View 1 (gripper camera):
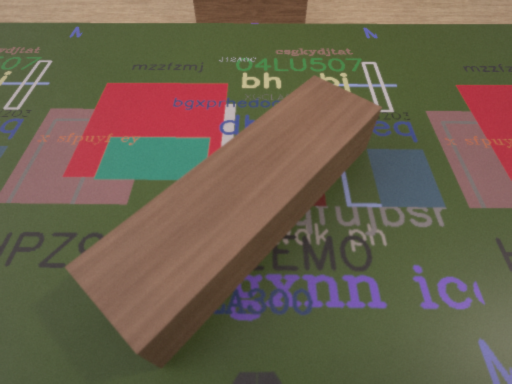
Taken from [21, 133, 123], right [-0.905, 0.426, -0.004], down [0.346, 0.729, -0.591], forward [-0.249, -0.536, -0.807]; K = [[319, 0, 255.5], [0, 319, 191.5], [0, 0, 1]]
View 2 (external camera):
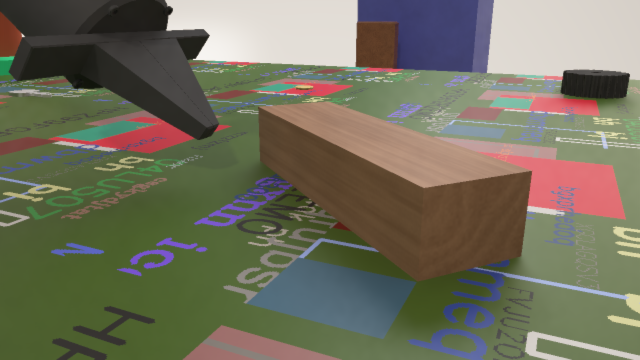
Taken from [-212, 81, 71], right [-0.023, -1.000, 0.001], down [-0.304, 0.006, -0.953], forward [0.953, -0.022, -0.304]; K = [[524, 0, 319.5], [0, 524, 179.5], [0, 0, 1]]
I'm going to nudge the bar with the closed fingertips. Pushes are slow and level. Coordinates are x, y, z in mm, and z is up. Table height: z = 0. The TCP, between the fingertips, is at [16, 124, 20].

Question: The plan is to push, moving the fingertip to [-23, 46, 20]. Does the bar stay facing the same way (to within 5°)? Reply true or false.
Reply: true

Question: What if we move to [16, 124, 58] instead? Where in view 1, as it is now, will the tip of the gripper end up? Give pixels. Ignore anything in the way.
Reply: [256, 358]

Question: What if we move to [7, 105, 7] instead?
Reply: [259, 314]
